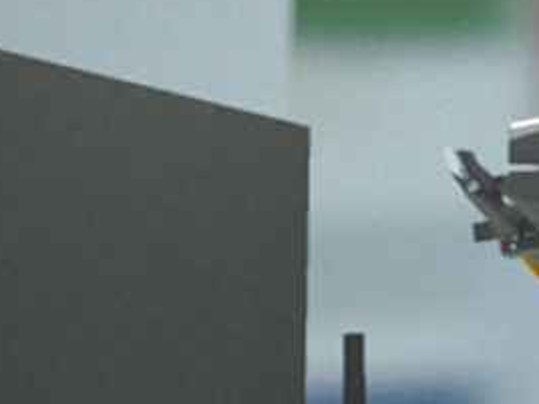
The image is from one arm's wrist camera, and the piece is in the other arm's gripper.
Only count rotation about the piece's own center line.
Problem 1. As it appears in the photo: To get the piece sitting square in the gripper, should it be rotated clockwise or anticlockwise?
clockwise
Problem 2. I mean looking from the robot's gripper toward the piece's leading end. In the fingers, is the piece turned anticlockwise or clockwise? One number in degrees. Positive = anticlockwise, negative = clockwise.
-17
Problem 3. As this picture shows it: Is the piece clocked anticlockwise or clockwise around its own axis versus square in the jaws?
anticlockwise
